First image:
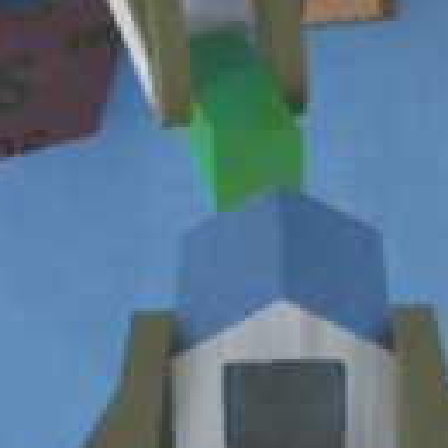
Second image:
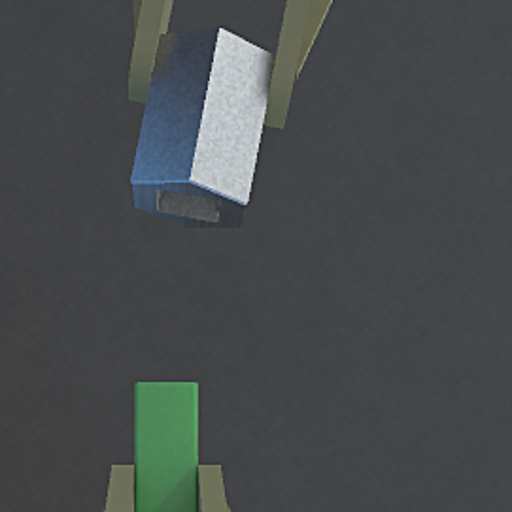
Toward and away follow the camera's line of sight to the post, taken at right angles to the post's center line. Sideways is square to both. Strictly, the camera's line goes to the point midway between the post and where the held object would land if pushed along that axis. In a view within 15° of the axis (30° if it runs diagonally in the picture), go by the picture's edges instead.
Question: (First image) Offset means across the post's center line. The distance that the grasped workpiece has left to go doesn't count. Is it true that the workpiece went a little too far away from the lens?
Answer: No
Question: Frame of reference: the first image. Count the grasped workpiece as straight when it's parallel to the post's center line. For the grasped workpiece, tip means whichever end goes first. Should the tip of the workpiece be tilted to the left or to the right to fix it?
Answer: The tip should be tilted to the left.
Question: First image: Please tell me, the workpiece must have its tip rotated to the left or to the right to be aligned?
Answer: To the left.
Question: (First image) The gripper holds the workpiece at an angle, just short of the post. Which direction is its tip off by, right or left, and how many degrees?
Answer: Right, 10 degrees
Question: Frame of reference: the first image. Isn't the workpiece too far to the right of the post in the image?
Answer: No
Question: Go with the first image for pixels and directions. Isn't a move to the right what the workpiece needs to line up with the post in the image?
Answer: Yes
